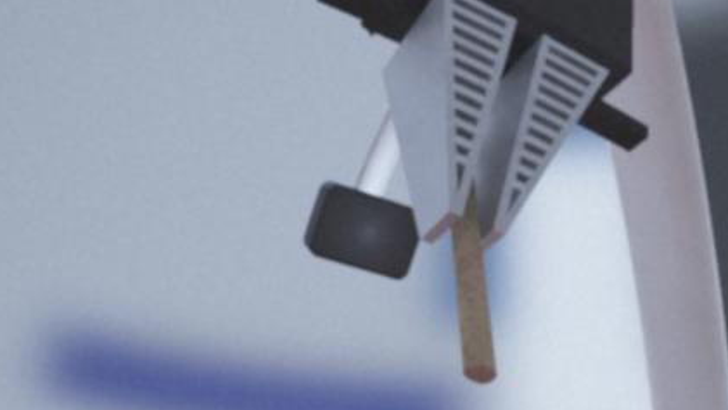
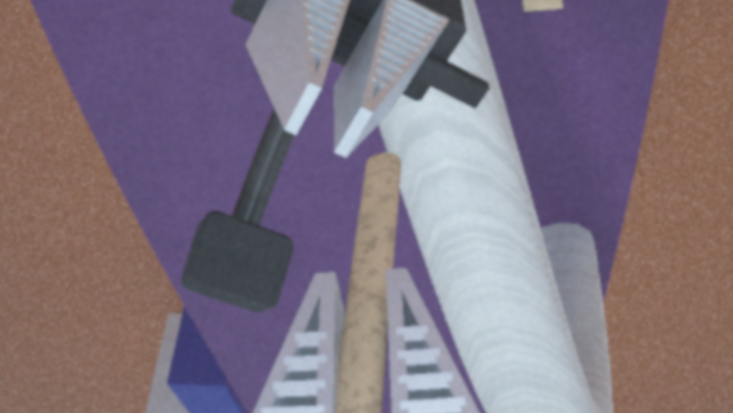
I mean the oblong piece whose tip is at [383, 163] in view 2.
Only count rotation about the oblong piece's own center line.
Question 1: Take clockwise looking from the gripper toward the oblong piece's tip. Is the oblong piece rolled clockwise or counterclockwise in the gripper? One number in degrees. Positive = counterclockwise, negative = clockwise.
+17

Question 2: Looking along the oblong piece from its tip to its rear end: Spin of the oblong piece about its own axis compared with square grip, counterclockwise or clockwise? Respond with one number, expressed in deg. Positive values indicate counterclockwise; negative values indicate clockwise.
-17
